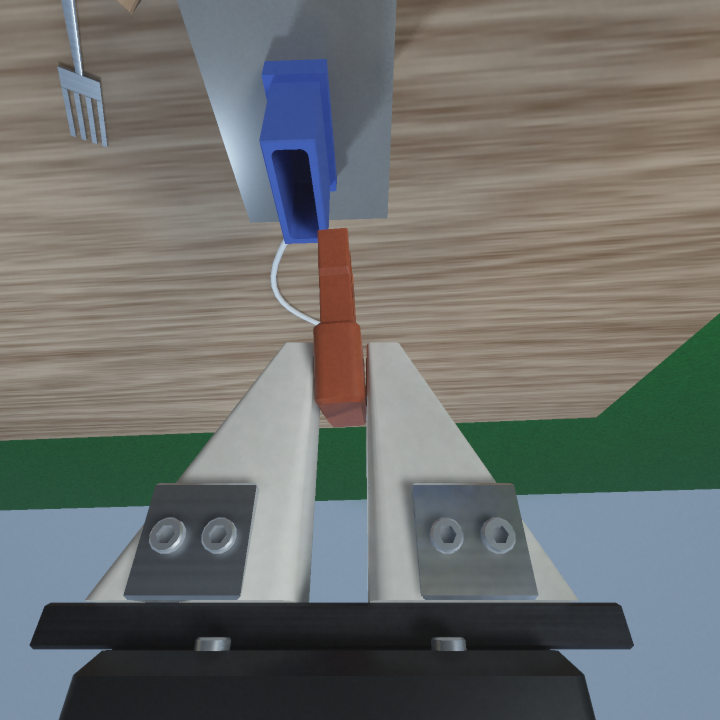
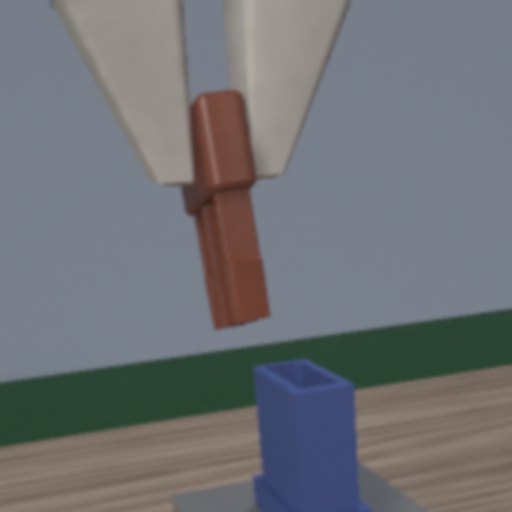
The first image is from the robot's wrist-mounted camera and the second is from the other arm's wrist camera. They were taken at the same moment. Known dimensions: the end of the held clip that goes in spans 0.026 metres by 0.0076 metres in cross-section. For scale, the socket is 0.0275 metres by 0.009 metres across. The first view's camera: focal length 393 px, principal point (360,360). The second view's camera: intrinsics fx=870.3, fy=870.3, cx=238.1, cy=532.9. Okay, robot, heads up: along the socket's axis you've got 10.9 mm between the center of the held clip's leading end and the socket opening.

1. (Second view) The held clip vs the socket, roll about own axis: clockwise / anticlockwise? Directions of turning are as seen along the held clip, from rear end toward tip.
anticlockwise
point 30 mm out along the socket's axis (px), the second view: (290,231)
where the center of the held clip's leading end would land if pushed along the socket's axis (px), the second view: (245,372)
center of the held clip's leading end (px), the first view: (337,256)
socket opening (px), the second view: (300,374)

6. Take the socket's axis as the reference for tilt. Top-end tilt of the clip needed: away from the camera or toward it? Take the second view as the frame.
The top end needs tilting 10° toward the camera.

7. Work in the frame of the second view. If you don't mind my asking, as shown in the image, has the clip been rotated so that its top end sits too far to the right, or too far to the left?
Its top end sits 5° too far to the left.

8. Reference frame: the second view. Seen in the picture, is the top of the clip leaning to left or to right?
left
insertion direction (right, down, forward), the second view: [0.09, 0.92, 0.37]
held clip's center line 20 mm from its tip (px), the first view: (340,322)

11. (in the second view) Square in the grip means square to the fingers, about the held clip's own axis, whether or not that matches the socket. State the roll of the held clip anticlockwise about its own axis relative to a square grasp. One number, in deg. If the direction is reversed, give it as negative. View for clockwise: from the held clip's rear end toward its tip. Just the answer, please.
3
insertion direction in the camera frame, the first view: [-0.02, -0.86, 0.51]
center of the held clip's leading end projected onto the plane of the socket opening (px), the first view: (337,229)
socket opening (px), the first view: (298,199)
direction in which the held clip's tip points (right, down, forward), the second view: [0.18, 0.96, 0.20]
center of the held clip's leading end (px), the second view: (241,324)

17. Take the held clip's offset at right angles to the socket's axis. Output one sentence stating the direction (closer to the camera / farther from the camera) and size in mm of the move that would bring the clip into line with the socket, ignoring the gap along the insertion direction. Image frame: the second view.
Move it 7.5 mm closer to the camera.
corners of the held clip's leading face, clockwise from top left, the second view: (213,330), (237,322), (271,316), (244,325)
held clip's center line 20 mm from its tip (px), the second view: (225,232)
